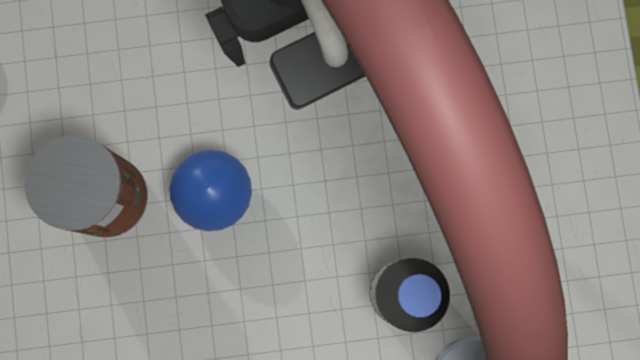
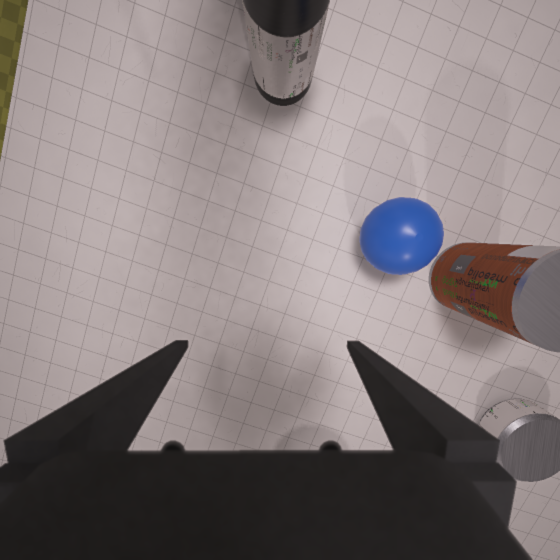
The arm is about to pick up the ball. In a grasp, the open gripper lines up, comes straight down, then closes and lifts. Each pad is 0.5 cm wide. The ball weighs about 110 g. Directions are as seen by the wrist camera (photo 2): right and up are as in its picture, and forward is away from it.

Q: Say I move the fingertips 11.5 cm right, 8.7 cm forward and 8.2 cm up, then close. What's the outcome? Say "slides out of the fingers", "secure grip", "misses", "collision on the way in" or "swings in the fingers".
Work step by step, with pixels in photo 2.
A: Open fingertips: (348, 230) and (449, 231)
Their height above the table: 4.0 cm
Way in: clear.
The fingers overlap it by 3.0 cm from their tips.
Width at the pads: 6.8 cm
Once gripped, the pads press on it about 15° from head-on.
Weight: about 110 g
Center of mass: (399, 236), 0.6 cm horizontally from the middle of where it's gripped
The pads can hold that.
Answer: secure grip

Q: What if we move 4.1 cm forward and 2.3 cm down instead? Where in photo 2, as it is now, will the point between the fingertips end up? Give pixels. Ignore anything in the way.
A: (270, 361)

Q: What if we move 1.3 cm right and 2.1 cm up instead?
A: (289, 307)

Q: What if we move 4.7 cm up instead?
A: (267, 262)

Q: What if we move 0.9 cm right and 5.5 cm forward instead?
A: (282, 326)
